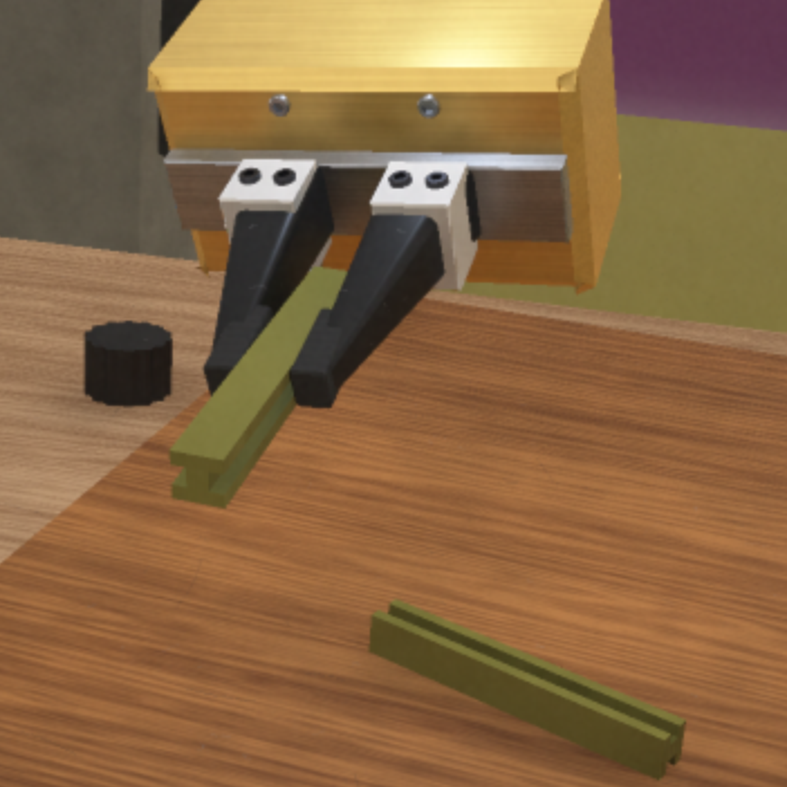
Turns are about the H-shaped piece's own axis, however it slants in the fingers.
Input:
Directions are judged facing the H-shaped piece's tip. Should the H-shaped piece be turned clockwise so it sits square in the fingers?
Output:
No
